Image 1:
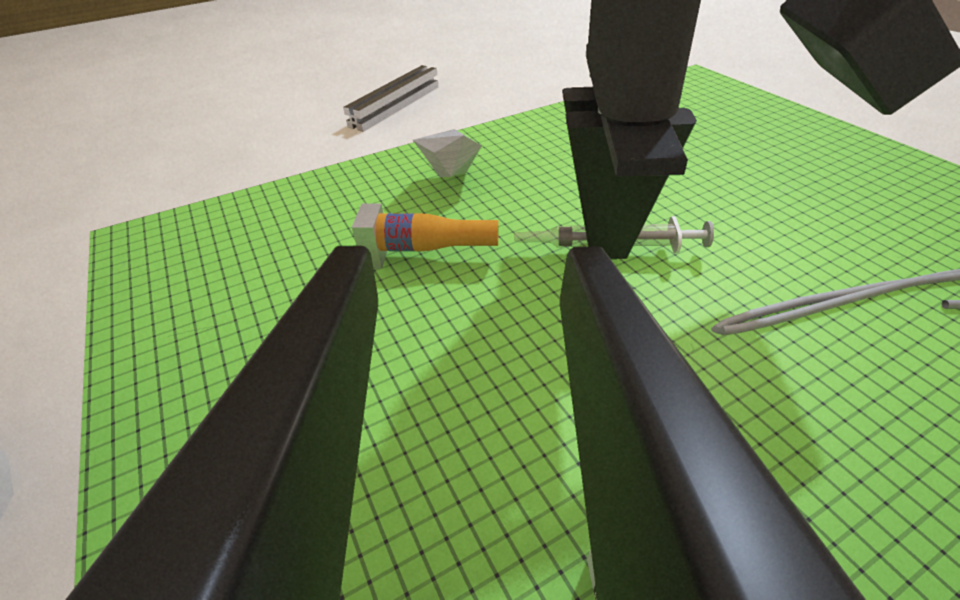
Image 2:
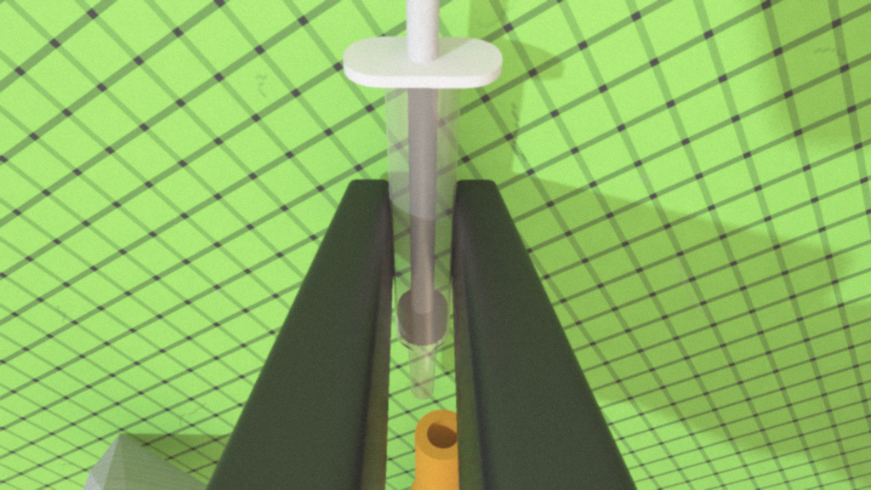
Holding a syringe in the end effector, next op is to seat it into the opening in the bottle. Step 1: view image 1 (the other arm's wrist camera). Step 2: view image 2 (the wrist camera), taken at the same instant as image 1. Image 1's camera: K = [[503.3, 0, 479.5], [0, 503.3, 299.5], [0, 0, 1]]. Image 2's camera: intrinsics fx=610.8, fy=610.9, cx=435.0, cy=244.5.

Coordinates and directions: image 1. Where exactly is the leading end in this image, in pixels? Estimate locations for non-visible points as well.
(514, 237)
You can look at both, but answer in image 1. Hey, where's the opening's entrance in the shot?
(498, 233)
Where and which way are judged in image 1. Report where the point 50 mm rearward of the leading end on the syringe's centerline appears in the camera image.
(620, 235)
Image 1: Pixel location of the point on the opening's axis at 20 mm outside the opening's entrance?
(541, 233)
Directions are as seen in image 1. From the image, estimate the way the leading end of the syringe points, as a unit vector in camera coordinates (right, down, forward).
[-1.00, 0.00, 0.09]
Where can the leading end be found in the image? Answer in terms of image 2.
(422, 390)
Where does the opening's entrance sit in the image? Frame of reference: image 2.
(443, 433)
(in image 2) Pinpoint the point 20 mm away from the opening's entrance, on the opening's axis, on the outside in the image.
(445, 377)
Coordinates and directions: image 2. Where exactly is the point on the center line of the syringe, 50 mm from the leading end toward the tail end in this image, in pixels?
(422, 208)
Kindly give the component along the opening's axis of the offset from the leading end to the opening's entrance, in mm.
7.8 mm
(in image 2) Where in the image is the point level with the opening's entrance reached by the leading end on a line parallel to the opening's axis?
(422, 411)
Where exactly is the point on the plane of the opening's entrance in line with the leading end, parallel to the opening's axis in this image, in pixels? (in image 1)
(498, 237)
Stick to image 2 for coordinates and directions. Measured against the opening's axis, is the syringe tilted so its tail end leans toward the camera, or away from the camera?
toward
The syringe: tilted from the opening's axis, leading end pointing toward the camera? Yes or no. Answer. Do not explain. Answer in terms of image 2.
no
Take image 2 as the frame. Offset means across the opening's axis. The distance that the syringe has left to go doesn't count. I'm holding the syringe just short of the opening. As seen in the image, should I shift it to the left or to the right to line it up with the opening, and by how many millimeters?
To the right, 4.6 mm
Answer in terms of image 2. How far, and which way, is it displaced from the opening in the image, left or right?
4.6 mm left
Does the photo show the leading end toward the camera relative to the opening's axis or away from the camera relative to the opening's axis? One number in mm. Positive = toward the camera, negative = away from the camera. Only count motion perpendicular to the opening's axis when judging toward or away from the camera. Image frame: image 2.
-5.5
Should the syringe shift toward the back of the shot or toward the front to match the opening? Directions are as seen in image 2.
Toward the front
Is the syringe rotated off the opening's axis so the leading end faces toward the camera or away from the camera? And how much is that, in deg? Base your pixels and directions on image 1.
away, 1°
